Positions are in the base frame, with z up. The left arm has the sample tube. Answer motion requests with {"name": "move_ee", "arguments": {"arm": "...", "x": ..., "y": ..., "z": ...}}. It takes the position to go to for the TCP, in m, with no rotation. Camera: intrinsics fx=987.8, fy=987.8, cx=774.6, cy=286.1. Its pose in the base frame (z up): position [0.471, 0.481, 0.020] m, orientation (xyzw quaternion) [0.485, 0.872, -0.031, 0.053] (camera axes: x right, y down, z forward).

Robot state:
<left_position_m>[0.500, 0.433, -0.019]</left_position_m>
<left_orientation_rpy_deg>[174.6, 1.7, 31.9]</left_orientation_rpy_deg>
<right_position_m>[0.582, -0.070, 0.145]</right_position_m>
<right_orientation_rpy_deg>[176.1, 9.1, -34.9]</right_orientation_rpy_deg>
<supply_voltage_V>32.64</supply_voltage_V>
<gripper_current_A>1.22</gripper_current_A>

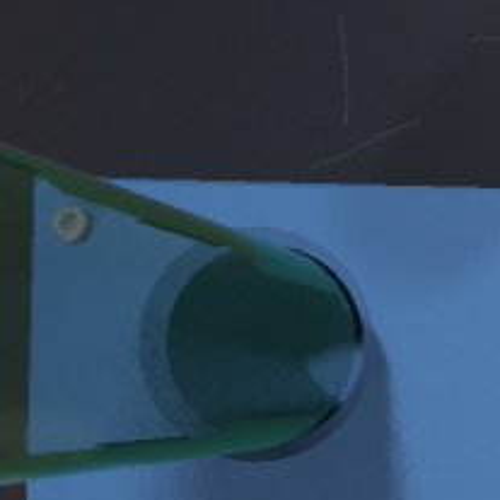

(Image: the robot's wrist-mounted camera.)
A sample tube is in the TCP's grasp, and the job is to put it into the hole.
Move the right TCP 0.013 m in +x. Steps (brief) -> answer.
Now at [0.582, -0.070, 0.145]
Move by [0.013, 0.000, 0.000]
x: 0.582 + 0.013 = 0.595
y: -0.070 + 0.000 = -0.070
z: 0.145 + 0.000 = 0.145
Answer: {"name": "move_ee", "arguments": {"arm": "right", "x": 0.595, "y": -0.070, "z": 0.145}}
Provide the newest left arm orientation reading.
[174.6, 1.7, 31.9]
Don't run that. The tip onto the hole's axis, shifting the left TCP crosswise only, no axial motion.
{"name": "move_ee", "arguments": {"arm": "left", "x": 0.503, "y": 0.429, "z": -0.018}}
